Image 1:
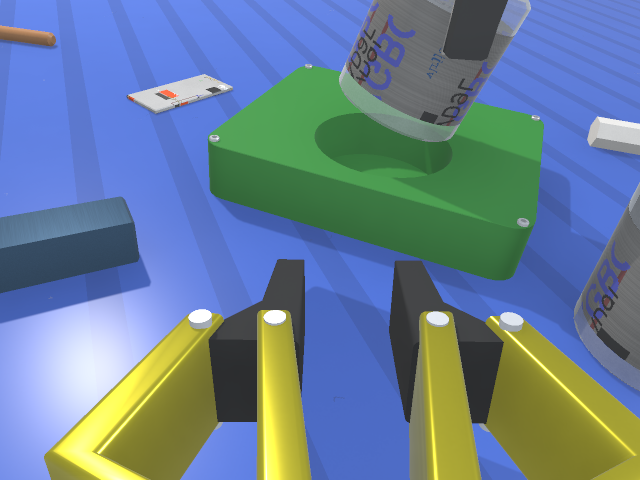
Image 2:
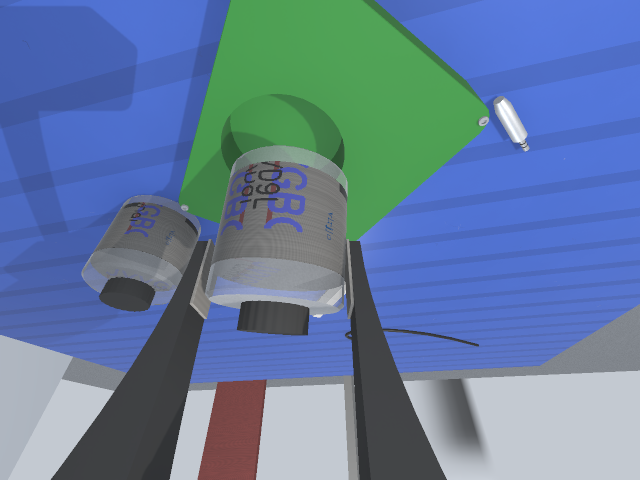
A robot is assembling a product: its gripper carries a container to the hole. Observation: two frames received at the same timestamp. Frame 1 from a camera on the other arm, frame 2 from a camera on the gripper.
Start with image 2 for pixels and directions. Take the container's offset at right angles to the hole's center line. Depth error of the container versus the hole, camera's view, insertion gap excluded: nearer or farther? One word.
farther
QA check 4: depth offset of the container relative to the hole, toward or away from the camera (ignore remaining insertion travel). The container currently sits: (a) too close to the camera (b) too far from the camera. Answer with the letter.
b
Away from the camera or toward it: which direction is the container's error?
Away from the camera.
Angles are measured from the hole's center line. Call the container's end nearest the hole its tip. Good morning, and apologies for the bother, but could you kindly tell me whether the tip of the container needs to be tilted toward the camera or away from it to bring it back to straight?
Away
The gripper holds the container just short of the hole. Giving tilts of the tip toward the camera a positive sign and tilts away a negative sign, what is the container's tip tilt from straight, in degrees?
+17°
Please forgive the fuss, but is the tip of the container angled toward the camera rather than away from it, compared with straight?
Yes
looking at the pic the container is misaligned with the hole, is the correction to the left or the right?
to the left
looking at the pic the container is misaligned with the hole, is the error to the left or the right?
to the right
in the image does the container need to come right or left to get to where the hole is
left
